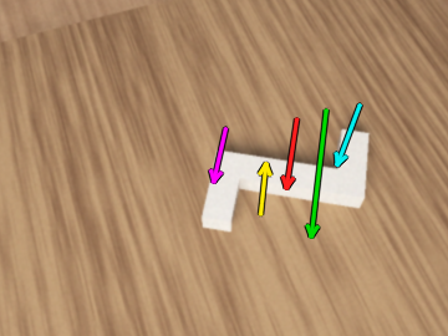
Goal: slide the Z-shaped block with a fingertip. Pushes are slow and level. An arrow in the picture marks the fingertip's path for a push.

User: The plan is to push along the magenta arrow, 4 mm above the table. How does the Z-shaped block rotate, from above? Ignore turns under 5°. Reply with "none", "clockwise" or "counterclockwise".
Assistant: counterclockwise
